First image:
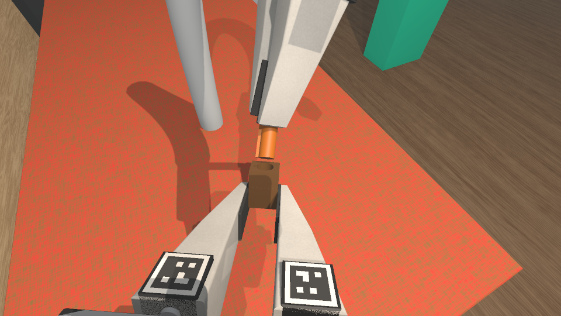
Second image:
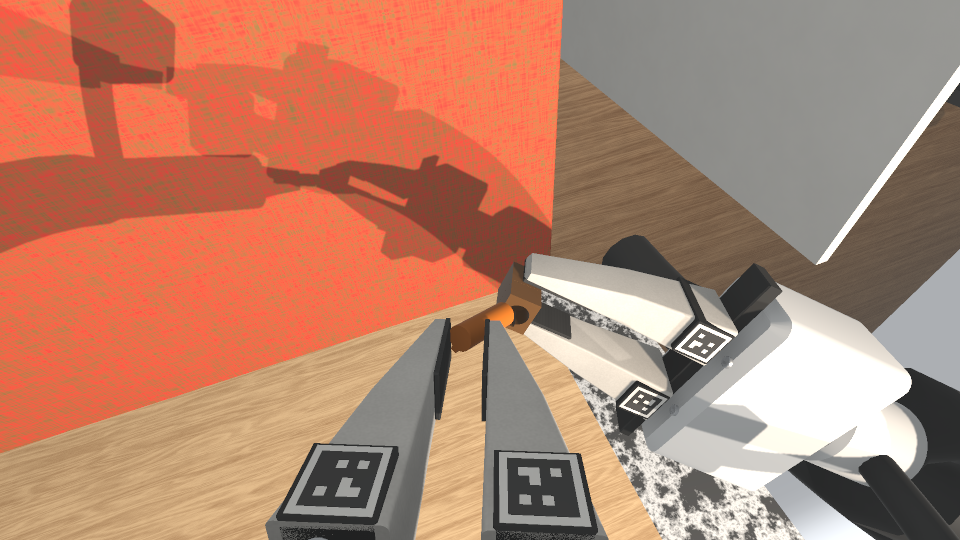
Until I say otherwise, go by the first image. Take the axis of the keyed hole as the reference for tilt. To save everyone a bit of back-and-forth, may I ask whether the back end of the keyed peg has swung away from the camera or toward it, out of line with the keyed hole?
Away
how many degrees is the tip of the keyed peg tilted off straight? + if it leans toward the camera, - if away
+32°
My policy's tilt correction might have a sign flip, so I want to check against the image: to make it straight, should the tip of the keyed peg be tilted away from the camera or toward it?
The tip should be tilted away from the camera.
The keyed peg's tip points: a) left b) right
a
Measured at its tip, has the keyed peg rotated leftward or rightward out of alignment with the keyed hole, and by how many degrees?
Leftward, 4°
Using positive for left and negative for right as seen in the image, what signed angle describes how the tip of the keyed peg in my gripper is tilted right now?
4°
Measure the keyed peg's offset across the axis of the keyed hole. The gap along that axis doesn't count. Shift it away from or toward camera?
Toward
